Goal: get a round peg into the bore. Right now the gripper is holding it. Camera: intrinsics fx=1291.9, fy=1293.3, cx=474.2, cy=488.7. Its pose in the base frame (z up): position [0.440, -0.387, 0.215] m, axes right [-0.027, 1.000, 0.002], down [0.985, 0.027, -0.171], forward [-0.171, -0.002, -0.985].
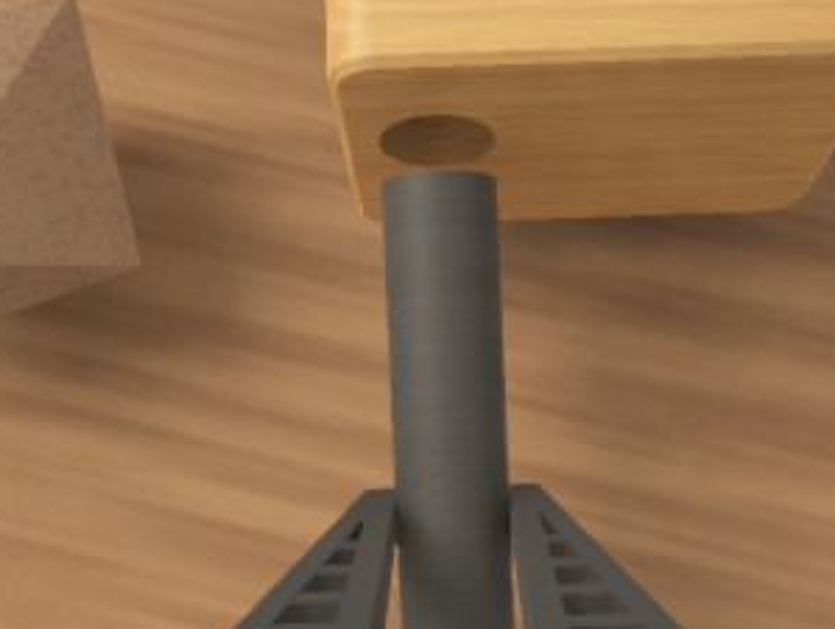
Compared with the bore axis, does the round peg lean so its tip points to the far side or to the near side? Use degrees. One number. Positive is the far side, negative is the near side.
-12
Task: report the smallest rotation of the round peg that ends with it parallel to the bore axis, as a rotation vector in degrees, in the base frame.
[1, -12, 0]
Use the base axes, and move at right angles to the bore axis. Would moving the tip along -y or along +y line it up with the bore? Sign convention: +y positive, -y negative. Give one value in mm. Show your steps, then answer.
Move right ≈ 0.0 mm, along [-0.06, 1.00, -0.01]
Move to the far side ≈ 1.0 mm, along [0.00, -0.01, -1.00]
y: 0.0 × 1.0 + 1.0 × -0.01 = 0.0 mm
Final answer: 0.0
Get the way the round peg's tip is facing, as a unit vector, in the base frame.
[-0.97, -0.07, 0.21]
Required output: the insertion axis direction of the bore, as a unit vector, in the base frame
[-1.00, -0.06, 0.00]
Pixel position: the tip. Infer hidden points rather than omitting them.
(438, 182)
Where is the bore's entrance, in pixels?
(437, 141)
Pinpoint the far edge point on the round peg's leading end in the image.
(439, 193)
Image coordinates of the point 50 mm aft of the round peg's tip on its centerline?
(454, 546)
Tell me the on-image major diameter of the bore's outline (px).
117 px
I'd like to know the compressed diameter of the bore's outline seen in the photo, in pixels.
51 px
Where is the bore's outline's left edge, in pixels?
(378, 143)
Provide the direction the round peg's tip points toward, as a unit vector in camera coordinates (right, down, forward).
[-0.04, -1.00, -0.04]
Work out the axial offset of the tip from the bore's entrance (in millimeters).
6.4 mm
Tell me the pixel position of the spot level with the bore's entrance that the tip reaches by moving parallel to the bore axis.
(437, 138)
